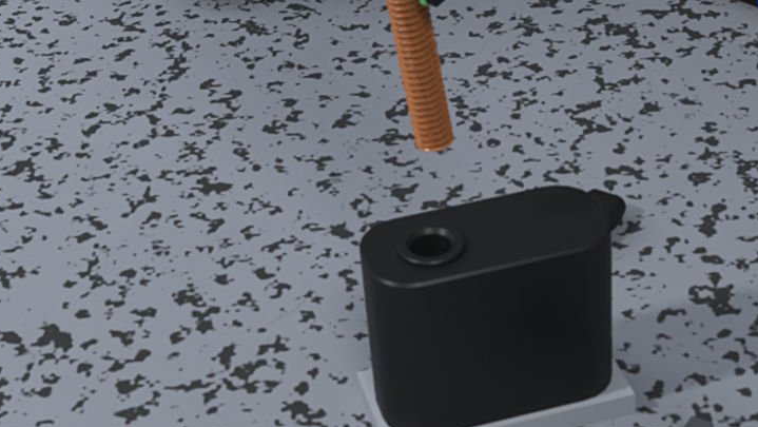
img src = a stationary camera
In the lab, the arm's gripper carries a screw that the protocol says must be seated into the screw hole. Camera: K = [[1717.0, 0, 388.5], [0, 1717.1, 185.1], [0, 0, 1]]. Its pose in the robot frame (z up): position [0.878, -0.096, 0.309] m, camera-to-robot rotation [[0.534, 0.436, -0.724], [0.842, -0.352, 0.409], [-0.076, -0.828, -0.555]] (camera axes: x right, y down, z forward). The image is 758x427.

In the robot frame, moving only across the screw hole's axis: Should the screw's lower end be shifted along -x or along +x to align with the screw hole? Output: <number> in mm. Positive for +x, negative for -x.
+1
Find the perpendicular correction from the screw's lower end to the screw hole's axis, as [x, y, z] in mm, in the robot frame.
[1.3, -4.3, 0.0]
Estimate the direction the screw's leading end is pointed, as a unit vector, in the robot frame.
[0.06, 0.08, -0.99]
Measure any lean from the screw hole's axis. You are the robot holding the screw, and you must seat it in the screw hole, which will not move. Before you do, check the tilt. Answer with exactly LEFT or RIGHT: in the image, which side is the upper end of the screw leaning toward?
LEFT
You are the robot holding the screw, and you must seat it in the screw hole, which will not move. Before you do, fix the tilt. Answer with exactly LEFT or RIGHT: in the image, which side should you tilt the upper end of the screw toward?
RIGHT
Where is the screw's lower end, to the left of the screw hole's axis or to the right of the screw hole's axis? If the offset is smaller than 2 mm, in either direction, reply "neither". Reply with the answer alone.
right
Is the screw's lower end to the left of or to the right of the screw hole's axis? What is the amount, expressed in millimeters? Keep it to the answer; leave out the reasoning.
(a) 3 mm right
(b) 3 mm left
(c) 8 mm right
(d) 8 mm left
a
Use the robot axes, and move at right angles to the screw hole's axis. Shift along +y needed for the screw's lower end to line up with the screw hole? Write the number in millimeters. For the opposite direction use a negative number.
-4
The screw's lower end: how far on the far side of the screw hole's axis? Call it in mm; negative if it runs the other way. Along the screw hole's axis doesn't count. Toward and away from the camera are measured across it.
+3
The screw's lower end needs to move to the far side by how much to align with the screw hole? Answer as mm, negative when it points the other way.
-3
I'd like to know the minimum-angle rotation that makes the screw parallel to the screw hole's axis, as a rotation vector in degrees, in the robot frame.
[-5, 3, 0]
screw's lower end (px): [435, 142]
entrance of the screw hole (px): [430, 242]
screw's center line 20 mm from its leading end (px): [421, 73]
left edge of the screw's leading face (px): [416, 145]
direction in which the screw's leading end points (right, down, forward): [0.18, 0.82, 0.54]
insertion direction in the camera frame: [0.08, 0.83, 0.56]
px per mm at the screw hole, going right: 3.9
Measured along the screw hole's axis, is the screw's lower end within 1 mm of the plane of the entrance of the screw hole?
no
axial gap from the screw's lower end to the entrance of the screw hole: 28 mm
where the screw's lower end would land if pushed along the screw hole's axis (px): [441, 233]
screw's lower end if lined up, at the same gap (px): [423, 150]
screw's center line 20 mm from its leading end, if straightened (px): [430, 72]
